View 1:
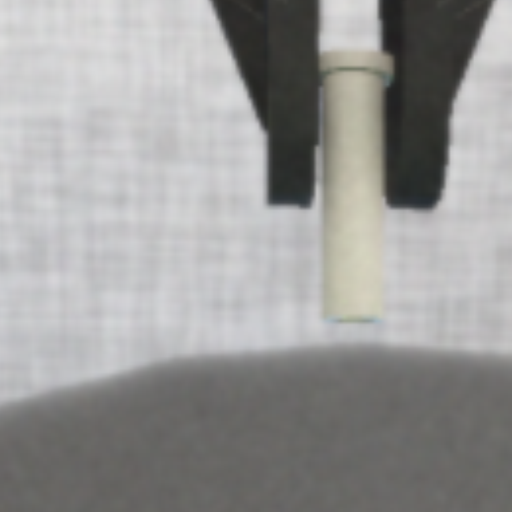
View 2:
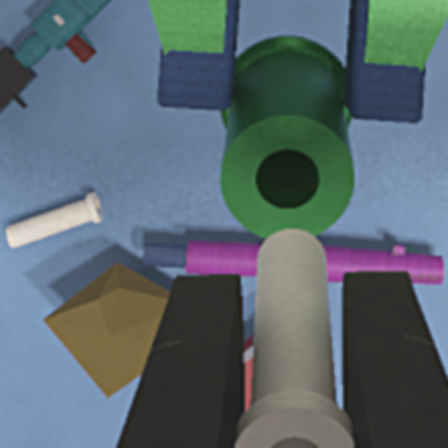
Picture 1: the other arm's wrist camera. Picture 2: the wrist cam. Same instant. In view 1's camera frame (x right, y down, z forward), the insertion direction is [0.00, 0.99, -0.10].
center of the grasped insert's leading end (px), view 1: [352, 320]
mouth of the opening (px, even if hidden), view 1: [358, 431]
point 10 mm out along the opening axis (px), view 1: [358, 334]
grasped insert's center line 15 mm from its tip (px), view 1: [352, 180]
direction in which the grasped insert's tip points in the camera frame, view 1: [0.00, 0.99, -0.10]
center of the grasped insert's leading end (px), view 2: [291, 260]
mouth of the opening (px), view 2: [287, 179]
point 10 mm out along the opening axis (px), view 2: [288, 223]
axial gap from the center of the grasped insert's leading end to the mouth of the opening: 11.9 mm
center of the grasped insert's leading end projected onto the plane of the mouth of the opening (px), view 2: [291, 204]
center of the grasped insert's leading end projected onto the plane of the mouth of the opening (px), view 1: [352, 432]
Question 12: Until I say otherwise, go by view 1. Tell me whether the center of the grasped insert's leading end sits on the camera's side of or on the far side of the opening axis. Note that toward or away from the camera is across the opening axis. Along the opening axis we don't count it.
far side
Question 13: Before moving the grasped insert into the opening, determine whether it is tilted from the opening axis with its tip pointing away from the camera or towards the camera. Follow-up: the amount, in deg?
0°
